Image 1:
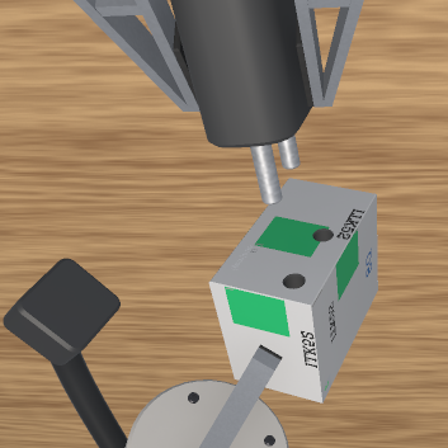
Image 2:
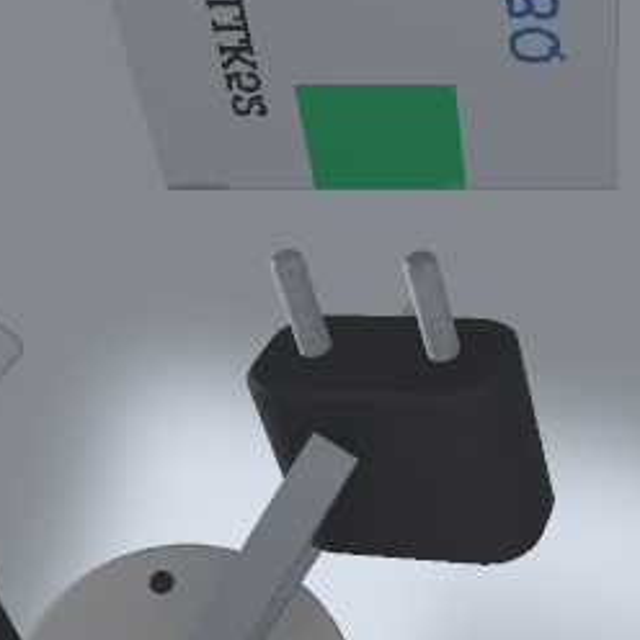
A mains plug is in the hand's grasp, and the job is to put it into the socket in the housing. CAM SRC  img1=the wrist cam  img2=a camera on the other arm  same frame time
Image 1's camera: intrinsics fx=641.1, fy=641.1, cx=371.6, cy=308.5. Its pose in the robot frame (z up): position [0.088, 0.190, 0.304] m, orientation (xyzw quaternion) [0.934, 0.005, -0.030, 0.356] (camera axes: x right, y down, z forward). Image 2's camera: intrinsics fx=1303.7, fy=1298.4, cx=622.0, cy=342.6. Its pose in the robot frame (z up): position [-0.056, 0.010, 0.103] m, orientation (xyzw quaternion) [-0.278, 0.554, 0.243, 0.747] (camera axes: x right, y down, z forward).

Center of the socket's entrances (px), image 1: (309, 257)
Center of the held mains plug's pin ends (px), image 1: (282, 183)
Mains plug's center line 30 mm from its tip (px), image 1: (254, 45)
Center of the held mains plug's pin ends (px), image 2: (350, 256)
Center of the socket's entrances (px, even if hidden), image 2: (347, 87)
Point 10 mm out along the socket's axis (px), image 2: (359, 156)
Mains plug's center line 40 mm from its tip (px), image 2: (421, 487)
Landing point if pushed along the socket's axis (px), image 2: (321, 103)
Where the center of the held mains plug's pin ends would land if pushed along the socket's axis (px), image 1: (293, 260)
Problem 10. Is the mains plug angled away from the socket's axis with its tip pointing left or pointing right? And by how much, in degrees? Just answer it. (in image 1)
Right, 4 deg
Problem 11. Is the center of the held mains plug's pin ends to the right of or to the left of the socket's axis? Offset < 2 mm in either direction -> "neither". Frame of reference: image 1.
Left
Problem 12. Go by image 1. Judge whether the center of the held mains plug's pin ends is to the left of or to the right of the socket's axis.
Left
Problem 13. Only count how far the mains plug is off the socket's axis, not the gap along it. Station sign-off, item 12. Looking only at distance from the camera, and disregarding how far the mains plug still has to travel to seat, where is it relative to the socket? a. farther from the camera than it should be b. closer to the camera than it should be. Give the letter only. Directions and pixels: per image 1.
b
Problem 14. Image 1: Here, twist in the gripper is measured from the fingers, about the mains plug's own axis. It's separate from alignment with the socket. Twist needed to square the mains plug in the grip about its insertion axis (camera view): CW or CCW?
CCW
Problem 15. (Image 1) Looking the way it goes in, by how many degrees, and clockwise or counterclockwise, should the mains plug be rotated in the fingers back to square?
It should be rotated 7° counterclockwise back to square.
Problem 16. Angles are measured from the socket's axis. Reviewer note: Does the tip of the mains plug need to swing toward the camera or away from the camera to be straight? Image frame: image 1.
The tip needs to swing 11° away from the camera.
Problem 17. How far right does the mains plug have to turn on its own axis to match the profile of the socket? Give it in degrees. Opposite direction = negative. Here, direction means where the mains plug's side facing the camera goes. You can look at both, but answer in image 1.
-13
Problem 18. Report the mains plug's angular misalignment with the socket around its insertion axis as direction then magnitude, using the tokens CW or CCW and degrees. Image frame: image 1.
CCW 13
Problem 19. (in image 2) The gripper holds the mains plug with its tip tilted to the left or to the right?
The tip is tilted to the left.
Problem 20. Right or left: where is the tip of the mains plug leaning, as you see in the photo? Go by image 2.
left
